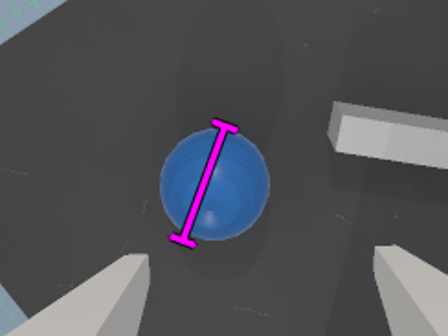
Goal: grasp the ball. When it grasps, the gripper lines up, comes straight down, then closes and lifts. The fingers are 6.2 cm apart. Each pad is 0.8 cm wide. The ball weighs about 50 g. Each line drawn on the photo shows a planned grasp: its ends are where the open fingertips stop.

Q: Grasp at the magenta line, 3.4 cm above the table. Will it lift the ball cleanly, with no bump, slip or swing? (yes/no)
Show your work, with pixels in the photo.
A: Open fingertips: (182, 240) and (225, 126)
Way in: clear.
The fingers overlap it by 2.0 cm from their tips.
Width at the pads: 5.1 cm
Once gripped, the pads press on it about 10° from head-on.
Weight: about 50 g
Center of mass: (215, 183), 0.6 cm horizontally from the middle of where it's gripped
The pads can hold that.
Answer: yes
